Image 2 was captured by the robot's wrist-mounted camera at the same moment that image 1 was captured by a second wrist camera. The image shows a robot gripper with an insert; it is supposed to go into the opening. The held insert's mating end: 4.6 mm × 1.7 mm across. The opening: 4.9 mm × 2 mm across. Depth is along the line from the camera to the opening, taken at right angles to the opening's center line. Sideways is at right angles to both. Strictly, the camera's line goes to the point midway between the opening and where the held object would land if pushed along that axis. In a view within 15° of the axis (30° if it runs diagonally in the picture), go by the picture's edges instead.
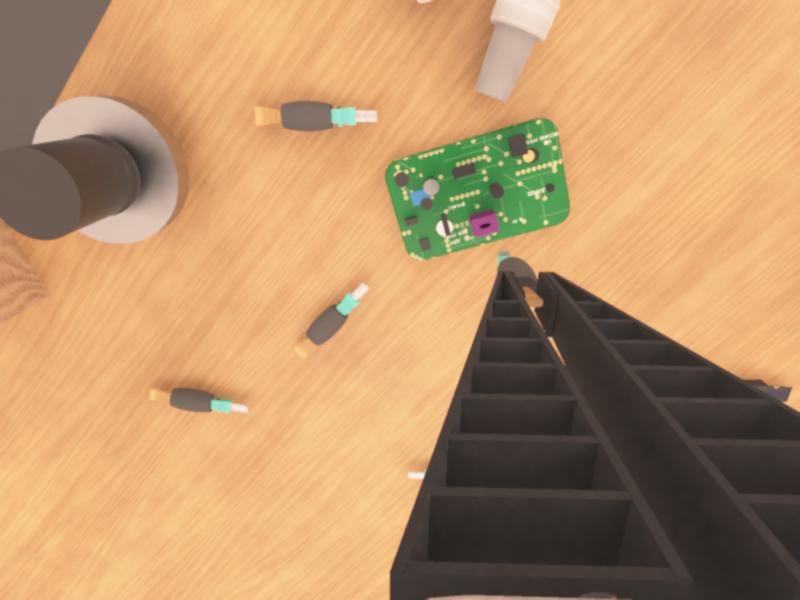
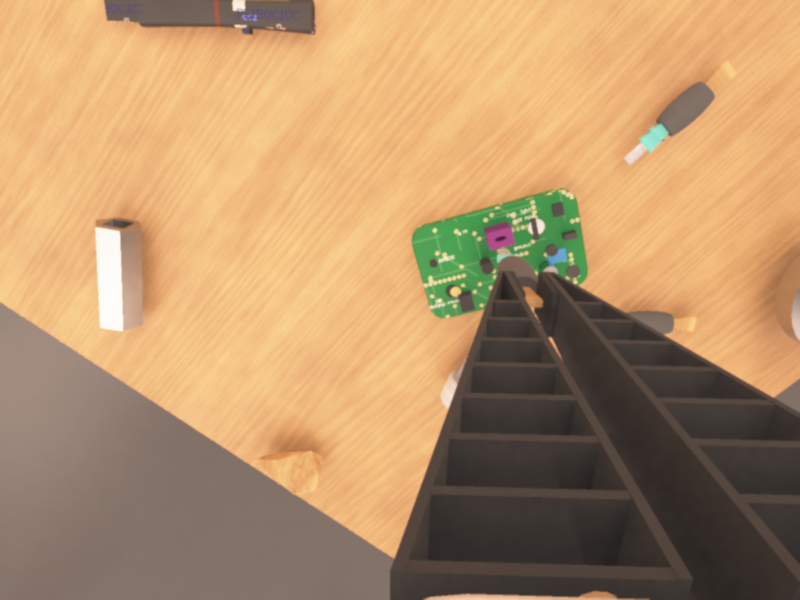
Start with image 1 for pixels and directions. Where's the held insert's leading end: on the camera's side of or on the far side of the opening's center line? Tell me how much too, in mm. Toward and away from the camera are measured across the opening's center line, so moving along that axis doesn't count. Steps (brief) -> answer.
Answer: Image 1: tip at (503, 252), opening at (485, 226)
Image 2: tip at (502, 250), opening at (500, 238)
Let g be the gap along the axis, d the offset away from image 1's camera, and s the offset to the right in image 1
s ≈ 1.6 mm
In image 1 it looks 12.0 mm out along the axis: 0.28 g + 0.96 d - 0.01 s = 12.0
In image 2 it looks 4.1 mm out along the axis: 0.32 g - 0.95 d - 0.04 s = 4.1
Solving: g = 26.9 mm, d = 4.7 mm
=> far side, 4.7 mm

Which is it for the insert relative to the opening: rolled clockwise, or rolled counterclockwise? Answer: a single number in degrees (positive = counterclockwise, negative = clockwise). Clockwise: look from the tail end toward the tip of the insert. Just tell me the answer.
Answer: -17

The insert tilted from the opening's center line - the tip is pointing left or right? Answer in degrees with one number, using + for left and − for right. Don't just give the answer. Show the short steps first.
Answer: Tip at (503, 252)
50 mm back along its center line: (529, 302)
If it were straight, that would be at (530, 304)
The difference has a component of 0.1 px right
At about 3.53 px/mm, that's 0.1 / 3.53 = 0.0 mm
Its tail end leans asin(0.0 / 50) = 0° that way
=> 0
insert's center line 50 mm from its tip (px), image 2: (530, 303)
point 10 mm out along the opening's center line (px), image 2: (504, 245)
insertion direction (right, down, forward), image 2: [0.02, -0.38, 0.92]
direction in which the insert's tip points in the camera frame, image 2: [0.02, -0.39, 0.92]
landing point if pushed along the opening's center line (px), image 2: (492, 231)
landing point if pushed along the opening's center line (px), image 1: (493, 233)
